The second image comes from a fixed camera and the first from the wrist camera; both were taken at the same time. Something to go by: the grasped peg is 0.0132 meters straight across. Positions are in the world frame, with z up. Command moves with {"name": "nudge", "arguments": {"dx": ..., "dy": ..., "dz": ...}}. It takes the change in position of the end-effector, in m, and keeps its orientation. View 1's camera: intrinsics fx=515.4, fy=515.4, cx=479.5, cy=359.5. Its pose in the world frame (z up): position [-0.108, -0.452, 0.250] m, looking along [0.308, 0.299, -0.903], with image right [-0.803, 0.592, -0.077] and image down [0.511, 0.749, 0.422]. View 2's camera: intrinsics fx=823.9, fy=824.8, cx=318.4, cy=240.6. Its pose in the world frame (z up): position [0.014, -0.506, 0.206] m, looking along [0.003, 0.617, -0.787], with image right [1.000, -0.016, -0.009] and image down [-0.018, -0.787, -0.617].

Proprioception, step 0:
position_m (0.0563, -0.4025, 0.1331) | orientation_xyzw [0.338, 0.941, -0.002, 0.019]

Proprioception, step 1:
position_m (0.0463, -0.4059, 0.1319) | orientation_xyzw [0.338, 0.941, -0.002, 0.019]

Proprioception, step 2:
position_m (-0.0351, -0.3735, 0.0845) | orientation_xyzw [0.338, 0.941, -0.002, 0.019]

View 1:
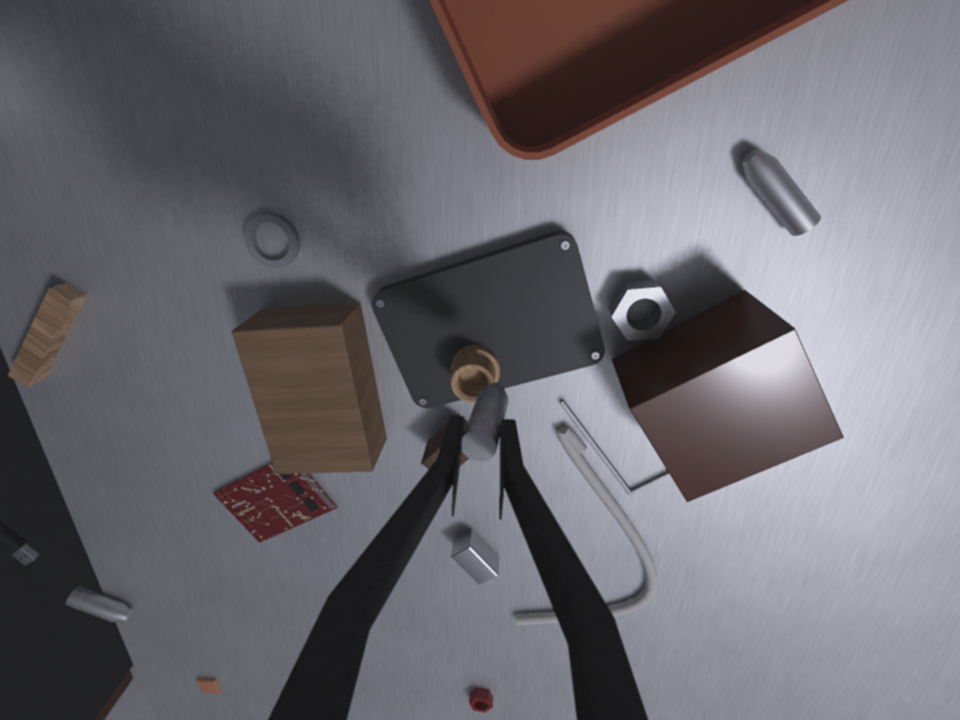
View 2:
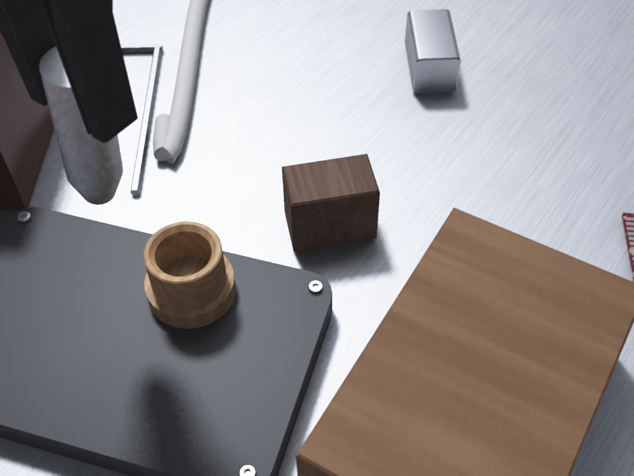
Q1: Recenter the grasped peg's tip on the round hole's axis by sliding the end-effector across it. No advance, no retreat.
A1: {"name": "nudge", "arguments": {"dx": 0.0166, "dy": 0.0015, "dz": 0.0000}}

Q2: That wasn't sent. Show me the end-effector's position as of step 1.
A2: (0.0463, -0.4059, 0.1319)

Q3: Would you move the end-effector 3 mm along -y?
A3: {"name": "nudge", "arguments": {"dx": 0.0000, "dy": -0.0030, "dz": 0.0000}}

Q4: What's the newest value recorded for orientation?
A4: [0.338, 0.941, -0.002, 0.019]
